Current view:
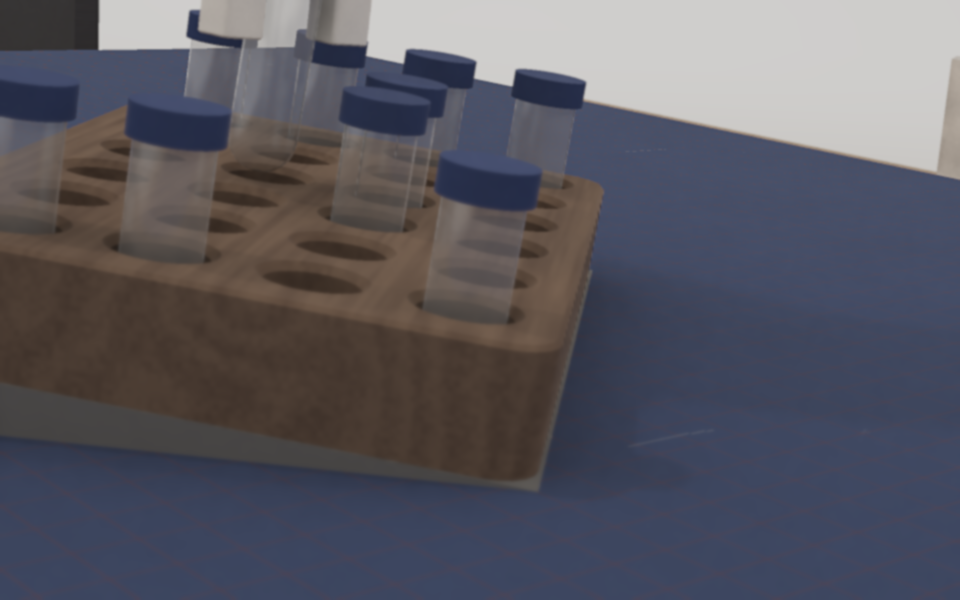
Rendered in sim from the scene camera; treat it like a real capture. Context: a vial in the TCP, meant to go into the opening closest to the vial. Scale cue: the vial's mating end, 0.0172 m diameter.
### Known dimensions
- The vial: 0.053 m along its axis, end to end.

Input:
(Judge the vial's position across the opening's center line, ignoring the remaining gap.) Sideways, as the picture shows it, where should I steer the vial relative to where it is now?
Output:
Further right

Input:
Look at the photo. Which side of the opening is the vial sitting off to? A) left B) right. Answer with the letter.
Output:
A

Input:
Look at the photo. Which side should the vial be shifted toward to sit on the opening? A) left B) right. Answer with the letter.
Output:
B

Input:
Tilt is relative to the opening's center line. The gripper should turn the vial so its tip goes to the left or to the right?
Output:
So the tip goes to the right.

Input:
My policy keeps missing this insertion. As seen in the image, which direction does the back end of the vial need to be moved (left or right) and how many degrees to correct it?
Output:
Left, 1.6 degrees

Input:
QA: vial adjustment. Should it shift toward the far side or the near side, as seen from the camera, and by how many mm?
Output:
Far side, 8.9 mm

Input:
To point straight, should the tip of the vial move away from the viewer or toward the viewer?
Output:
away

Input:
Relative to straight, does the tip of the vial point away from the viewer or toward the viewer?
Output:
toward

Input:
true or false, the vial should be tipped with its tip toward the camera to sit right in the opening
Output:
false
